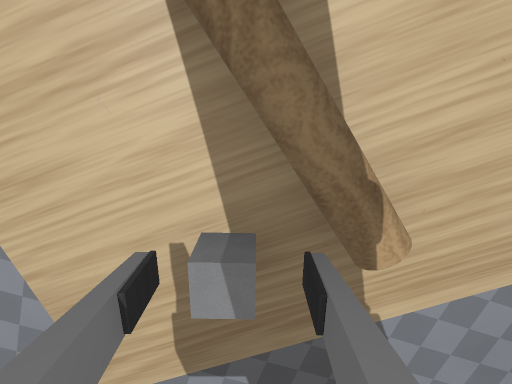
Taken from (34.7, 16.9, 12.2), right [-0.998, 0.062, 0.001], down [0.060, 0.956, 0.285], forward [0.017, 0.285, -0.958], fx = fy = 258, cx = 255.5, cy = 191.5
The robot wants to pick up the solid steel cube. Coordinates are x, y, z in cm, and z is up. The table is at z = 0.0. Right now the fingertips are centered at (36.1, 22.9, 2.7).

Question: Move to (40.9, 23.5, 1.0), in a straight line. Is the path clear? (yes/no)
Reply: no

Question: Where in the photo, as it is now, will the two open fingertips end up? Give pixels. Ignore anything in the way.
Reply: (75, 263) and (199, 264)

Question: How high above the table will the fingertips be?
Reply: 1.0 cm
